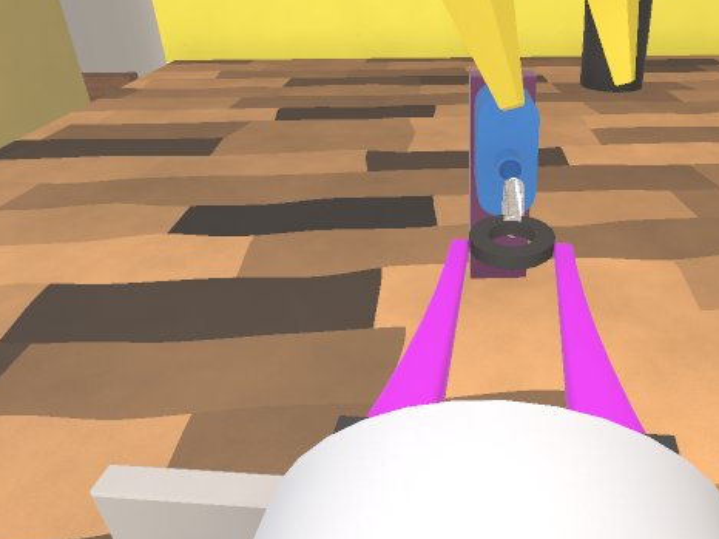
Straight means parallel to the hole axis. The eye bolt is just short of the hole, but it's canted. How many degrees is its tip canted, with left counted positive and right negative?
-7°

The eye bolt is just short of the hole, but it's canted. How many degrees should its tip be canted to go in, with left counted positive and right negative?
+7°

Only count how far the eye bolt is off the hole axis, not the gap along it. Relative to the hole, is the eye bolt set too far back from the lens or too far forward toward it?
Too far back from the lens, 4.0 mm.
